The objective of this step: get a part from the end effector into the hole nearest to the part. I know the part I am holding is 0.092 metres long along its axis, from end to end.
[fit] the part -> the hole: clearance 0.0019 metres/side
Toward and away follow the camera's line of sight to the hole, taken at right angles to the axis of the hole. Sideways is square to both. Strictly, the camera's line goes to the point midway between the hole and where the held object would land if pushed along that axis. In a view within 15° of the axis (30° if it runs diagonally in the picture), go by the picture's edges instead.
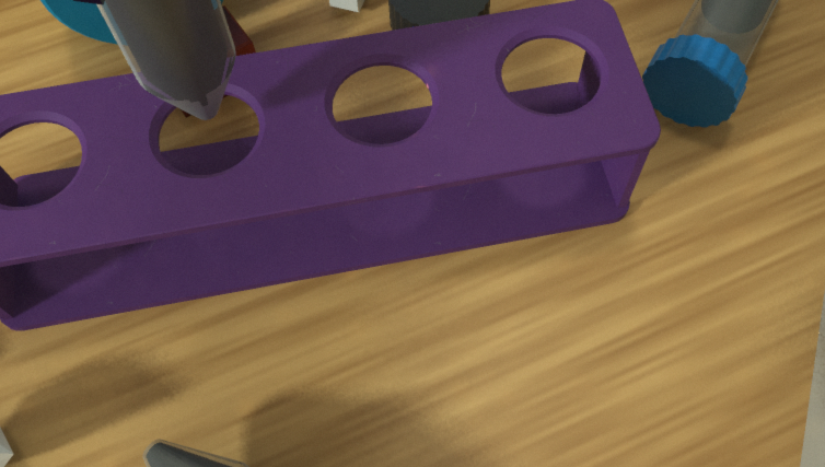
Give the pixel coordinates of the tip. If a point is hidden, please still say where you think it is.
(206, 110)
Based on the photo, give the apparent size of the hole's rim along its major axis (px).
104 px
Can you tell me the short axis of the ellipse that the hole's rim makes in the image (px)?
82 px
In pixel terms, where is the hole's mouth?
(207, 128)
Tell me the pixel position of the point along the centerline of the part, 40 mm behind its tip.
(164, 10)
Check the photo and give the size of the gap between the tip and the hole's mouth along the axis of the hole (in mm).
9 mm
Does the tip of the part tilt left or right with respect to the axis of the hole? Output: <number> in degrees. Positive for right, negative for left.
0
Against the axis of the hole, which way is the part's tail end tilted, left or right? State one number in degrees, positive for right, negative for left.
0
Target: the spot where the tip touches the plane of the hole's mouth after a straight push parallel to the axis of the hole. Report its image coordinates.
(214, 129)
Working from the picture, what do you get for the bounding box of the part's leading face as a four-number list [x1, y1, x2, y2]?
[195, 100, 218, 120]
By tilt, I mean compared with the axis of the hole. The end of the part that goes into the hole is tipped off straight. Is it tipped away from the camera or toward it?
away
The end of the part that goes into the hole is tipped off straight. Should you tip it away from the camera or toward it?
toward
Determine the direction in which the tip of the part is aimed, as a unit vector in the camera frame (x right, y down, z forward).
[0.00, 0.40, 0.92]
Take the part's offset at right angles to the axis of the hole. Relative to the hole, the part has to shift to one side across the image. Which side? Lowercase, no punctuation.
left
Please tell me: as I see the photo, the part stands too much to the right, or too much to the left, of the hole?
Too much to the right
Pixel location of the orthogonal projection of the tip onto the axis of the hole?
(198, 109)
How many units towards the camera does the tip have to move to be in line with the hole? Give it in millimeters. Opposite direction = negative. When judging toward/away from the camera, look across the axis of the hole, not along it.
-1
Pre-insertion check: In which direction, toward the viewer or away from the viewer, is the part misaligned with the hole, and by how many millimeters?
Toward the viewer, 1 mm
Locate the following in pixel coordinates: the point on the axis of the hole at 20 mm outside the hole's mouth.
(187, 84)
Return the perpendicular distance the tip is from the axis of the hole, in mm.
2 mm
